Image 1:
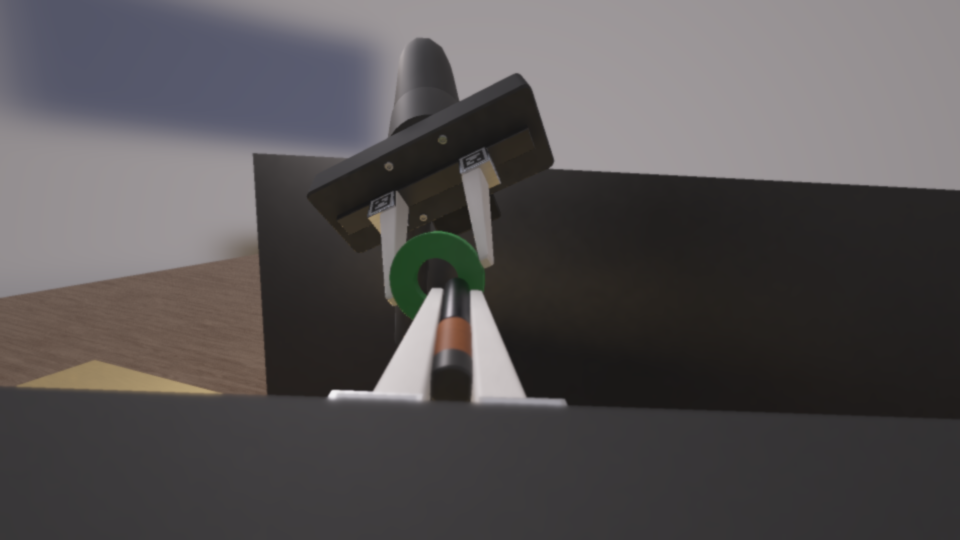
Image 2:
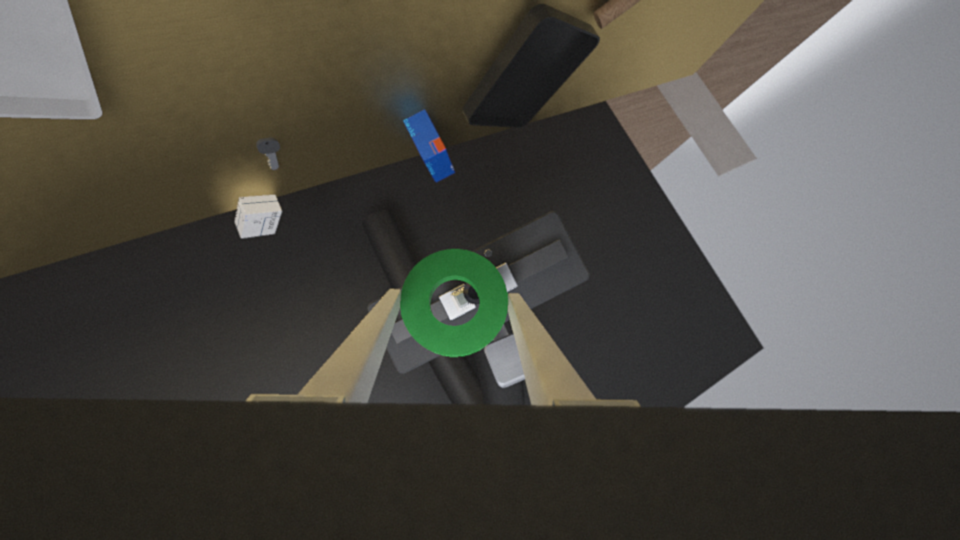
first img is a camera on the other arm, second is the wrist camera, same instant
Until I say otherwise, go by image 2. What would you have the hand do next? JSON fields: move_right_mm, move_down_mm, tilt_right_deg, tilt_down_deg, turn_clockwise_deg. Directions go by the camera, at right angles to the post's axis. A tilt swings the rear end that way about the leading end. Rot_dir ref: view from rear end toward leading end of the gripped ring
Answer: {"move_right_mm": 7.5, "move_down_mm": -4.3, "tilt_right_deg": -2, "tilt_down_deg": 13, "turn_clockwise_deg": 0}
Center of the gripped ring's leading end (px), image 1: (436, 280)
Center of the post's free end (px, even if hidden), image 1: (457, 287)
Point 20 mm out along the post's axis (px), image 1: (458, 270)
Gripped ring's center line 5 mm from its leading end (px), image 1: (438, 278)
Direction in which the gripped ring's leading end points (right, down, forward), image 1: [-0.08, 0.15, -0.99]
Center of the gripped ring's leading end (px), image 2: (455, 303)
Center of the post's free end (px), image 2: (475, 291)
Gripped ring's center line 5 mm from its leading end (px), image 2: (454, 300)
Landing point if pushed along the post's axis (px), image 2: (456, 302)
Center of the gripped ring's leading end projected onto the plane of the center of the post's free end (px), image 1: (435, 285)

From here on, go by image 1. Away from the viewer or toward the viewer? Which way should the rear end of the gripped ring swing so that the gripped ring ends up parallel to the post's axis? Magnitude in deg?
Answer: 10° toward

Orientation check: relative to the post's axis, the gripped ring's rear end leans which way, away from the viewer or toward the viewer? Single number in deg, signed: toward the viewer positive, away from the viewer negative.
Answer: -10
